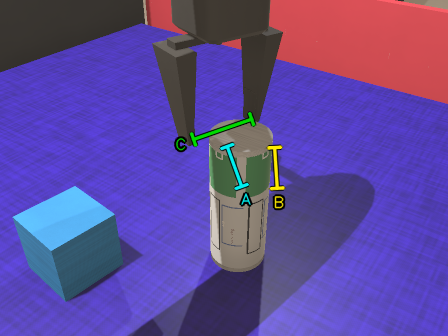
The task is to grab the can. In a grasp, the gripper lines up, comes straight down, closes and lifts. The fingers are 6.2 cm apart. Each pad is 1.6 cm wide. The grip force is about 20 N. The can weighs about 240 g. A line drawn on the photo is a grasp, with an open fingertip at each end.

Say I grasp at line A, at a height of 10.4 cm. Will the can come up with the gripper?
Yes
